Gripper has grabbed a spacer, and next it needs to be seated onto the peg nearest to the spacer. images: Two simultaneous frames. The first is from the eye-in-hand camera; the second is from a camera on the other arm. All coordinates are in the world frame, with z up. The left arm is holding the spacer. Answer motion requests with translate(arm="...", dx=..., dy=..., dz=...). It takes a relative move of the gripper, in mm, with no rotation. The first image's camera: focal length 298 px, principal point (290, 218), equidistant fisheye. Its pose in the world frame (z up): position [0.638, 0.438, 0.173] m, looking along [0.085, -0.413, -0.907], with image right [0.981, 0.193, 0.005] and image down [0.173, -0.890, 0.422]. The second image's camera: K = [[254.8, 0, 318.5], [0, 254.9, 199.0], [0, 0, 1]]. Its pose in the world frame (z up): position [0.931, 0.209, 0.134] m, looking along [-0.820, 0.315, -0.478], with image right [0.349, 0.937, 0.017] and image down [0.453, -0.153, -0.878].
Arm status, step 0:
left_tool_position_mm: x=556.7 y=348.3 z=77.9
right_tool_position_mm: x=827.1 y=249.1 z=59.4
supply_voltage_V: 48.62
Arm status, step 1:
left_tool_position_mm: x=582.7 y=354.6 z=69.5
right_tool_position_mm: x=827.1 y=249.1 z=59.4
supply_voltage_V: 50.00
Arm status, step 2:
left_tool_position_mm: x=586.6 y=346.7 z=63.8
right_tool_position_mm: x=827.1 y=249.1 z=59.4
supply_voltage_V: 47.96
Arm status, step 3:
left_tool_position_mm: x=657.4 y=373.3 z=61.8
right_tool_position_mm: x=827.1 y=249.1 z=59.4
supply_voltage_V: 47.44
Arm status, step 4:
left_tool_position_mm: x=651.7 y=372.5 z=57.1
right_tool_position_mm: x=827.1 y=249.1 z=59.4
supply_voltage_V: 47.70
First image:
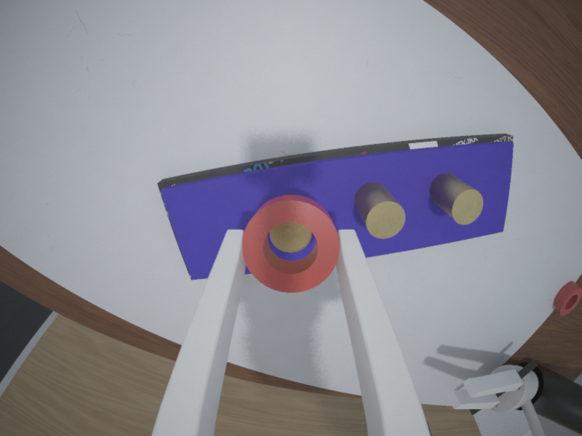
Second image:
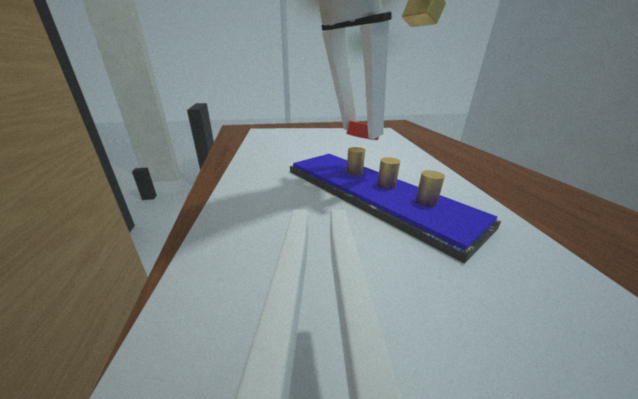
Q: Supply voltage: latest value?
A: 47.70 V
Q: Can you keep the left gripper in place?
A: translate(arm="left", dx=0.0, dy=0.0, dz=0.0)
